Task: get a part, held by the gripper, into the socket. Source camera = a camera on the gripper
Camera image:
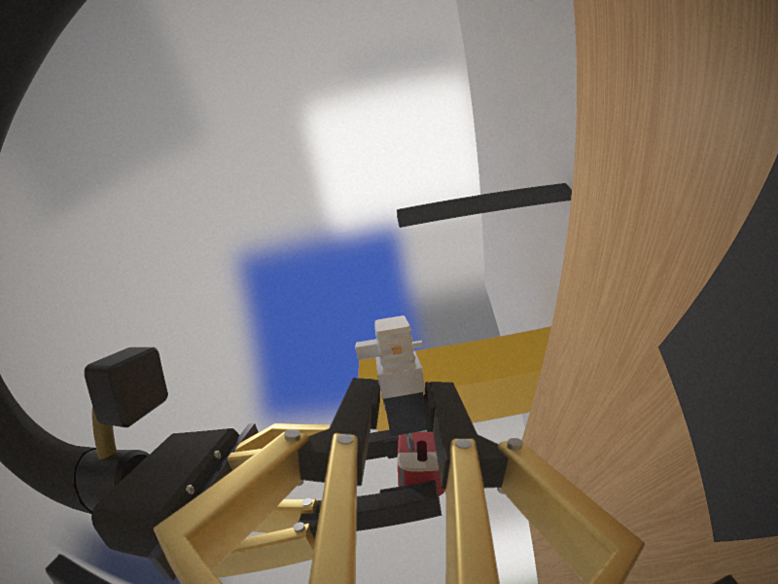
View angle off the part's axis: 57 deg
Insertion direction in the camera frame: [0.04, 0.99, 0.15]
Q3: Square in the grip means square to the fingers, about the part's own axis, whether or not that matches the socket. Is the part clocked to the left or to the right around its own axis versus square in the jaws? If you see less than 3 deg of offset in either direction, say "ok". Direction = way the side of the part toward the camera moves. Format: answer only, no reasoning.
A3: Right
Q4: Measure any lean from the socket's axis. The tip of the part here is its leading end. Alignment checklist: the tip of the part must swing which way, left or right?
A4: left
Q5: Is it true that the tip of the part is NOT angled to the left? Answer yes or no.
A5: yes
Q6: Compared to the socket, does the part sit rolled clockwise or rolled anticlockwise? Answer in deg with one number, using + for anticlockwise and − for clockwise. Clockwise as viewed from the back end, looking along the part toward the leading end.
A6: 7
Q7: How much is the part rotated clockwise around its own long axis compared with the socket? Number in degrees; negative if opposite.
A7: -7
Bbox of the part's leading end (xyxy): [405, 434, 414, 451]
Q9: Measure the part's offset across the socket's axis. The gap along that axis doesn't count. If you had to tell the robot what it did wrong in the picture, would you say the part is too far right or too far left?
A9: I'd say it's too far left.
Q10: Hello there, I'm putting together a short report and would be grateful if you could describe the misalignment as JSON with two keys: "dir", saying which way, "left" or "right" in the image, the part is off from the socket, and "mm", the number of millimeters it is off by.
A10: {"dir": "left", "mm": 5.1}
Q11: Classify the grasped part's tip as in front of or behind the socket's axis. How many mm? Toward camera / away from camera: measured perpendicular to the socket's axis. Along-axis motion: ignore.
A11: Behind, 0.7 mm
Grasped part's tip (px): [410, 442]
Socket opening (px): [422, 450]
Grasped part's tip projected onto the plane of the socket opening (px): [410, 450]
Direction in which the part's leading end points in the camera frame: [0.15, 0.98, 0.16]
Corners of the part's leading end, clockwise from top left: [405, 435], [410, 434], [414, 450], [409, 451]
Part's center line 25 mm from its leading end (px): [402, 391]
